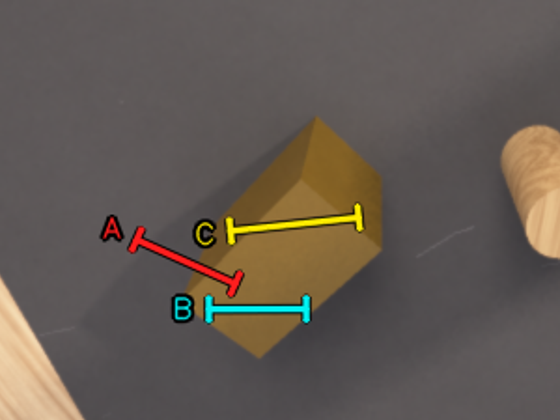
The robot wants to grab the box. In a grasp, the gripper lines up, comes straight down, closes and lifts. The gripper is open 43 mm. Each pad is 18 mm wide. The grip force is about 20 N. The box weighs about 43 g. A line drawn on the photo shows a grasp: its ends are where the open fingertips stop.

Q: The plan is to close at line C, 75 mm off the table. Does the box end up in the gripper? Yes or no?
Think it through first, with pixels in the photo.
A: Open fingertips: (230, 231) and (358, 217)
Way in: clear.
Between the pads: nothing. They close 10 mm short of it.
Answer: No
